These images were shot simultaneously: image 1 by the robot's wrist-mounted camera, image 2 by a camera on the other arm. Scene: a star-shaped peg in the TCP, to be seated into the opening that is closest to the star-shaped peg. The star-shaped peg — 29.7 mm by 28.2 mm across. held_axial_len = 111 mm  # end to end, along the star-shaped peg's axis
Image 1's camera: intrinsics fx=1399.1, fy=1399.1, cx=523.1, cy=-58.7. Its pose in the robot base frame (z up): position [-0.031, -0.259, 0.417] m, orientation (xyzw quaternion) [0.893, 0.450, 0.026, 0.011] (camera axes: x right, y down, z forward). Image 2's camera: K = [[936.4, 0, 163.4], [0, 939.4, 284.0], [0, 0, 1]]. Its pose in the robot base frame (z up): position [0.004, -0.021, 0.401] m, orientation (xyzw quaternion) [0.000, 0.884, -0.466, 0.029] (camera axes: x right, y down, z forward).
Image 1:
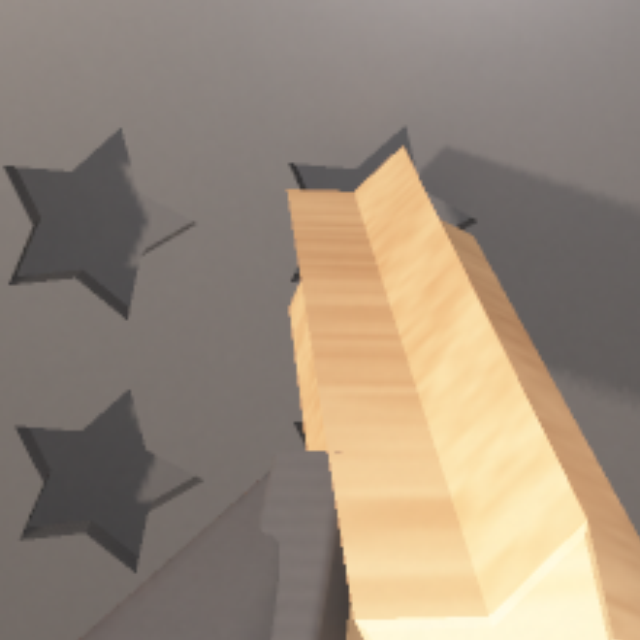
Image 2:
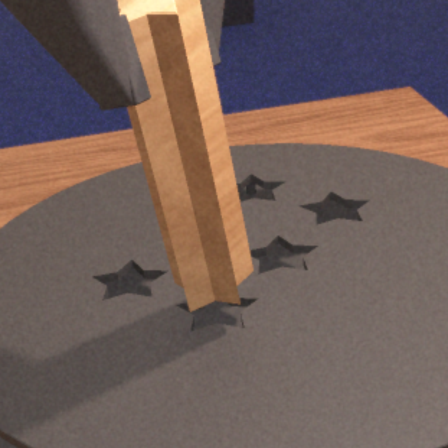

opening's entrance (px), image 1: [374, 222]
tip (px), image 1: [371, 242]
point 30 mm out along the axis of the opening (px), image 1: [359, 290]
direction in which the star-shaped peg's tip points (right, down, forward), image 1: [-0.21, -0.11, 0.97]
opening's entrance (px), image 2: [216, 309]
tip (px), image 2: [214, 286]
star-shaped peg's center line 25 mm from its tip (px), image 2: [201, 232]
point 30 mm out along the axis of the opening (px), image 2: [210, 239]
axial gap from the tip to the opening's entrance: 10.4 mm
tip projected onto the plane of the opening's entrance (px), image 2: [216, 309]
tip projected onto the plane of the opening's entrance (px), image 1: [376, 220]
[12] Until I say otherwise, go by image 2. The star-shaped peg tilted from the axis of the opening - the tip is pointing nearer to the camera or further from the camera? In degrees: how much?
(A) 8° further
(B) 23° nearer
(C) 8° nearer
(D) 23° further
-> A
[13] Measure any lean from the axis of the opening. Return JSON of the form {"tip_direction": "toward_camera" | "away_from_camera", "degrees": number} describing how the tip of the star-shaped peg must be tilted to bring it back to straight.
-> {"tip_direction": "toward_camera", "degrees": 8}
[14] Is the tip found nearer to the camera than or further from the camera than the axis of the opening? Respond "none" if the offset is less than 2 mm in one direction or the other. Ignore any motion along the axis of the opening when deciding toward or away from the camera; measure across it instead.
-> none
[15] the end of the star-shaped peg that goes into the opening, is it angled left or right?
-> right
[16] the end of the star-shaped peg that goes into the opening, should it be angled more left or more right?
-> left
